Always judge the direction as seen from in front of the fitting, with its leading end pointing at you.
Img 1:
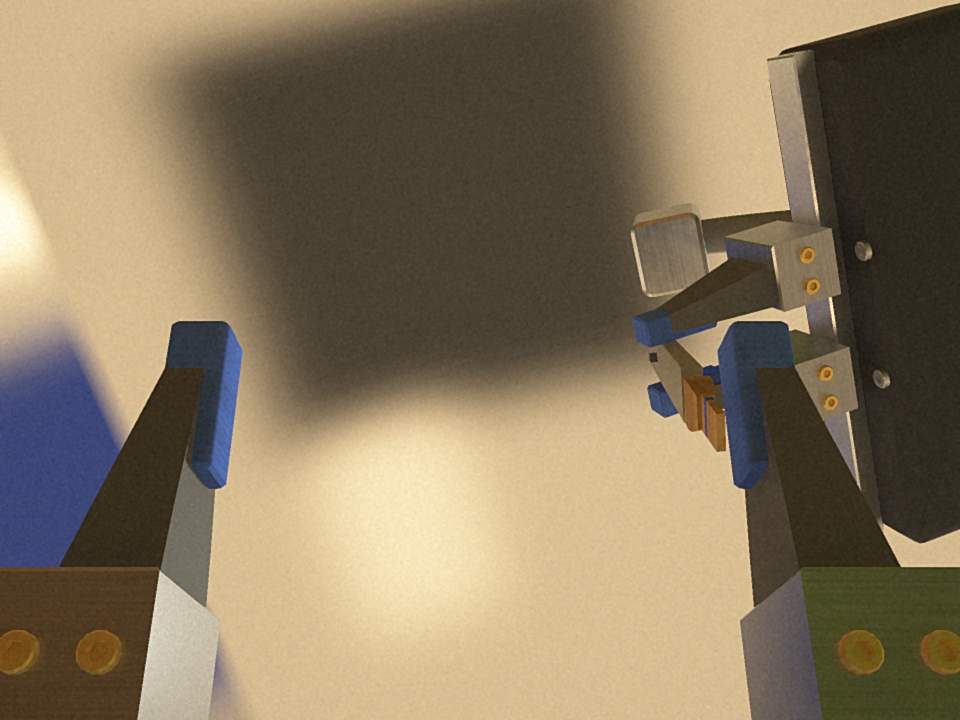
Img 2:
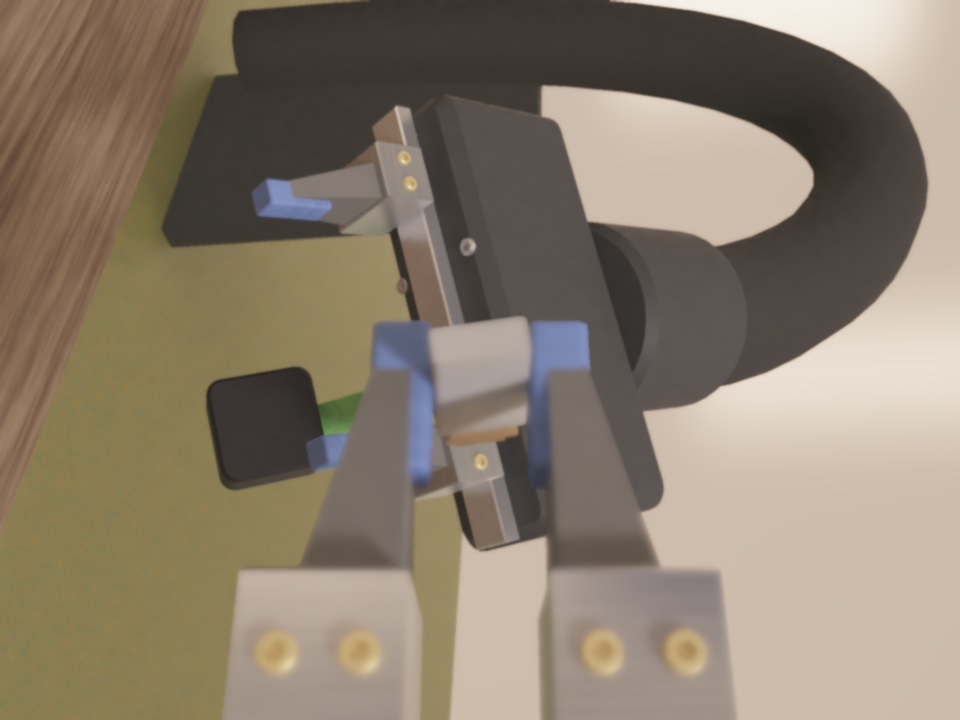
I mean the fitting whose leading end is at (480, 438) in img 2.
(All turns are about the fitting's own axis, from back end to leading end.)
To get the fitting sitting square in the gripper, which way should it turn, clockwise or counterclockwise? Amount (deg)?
8° counterclockwise
